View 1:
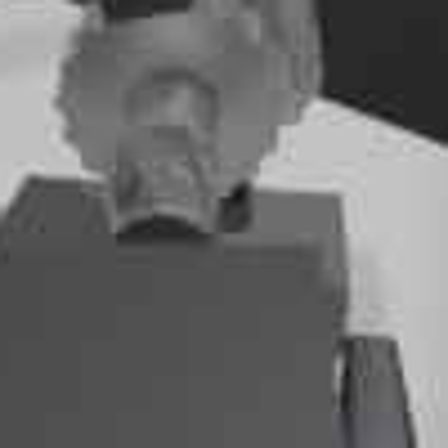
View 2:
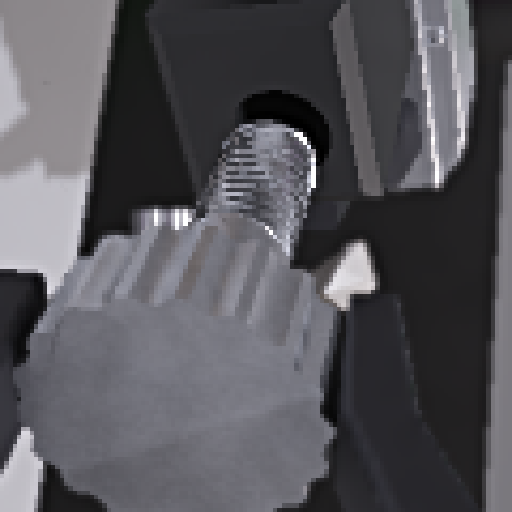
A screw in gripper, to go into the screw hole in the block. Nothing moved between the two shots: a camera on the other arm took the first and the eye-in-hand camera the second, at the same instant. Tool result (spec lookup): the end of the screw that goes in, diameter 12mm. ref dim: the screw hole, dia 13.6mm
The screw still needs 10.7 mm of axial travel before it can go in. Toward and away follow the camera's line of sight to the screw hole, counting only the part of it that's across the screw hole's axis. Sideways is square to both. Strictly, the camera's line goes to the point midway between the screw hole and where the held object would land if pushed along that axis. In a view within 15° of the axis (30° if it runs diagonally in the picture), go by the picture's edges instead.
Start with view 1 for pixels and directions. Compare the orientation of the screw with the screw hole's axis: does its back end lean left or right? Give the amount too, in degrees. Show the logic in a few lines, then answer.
Tip at (161, 259)
30 mm back along its center line: (171, 125)
If it were straight, that would be at (173, 125)
The difference has a component of 2.0 px left
At about 8.24 px/mm, that's 2.0 / 8.24 = 0.2 mm
Its back end leans asin(0.2 / 30) = 0° that way
So: 0°

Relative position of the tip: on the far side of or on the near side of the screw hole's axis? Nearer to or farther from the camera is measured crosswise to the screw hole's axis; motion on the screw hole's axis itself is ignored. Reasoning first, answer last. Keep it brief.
View 1: tip at (161, 259), screw hole at (129, 334)
View 2: tip at (270, 160), screw hole at (279, 136)
Let g be the gap along the axis, d the offset away from view 1's camera, and s the offset to the right in view 1
s ≈ 2.4 mm
In view 1 it looks 7.9 mm out along the axis: 0.61 g - 0.79 d + 0.01 s = 7.9
In view 2 it looks 3.2 mm out along the axis: 0.53 g + 0.5 d - 0.68 s = 3.2
Solving: g = 10.7 mm, d = -1.7 mm
So: near side
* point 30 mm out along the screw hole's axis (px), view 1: (147, 178)
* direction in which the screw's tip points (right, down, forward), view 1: [0.13, 0.56, -0.82]
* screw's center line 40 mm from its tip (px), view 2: (186, 386)
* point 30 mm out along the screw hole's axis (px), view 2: (227, 272)
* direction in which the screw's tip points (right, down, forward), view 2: [0.07, -0.56, 0.83]
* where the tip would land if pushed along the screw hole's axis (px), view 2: (286, 118)
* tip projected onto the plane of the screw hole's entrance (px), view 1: (156, 322)
